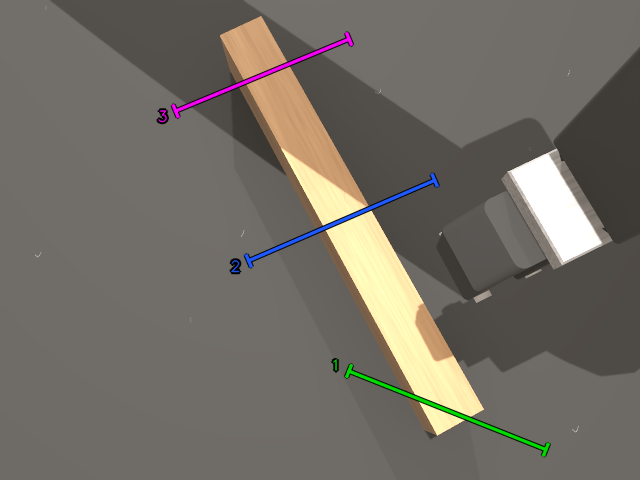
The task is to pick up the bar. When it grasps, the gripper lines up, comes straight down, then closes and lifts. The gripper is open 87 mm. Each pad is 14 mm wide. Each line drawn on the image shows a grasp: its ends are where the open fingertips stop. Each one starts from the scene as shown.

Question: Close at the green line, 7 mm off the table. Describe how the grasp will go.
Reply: A finger catches its edge, and pushes it aside.

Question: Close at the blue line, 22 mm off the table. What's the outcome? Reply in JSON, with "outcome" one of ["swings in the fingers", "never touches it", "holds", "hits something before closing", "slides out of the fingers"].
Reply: {"outcome": "holds"}
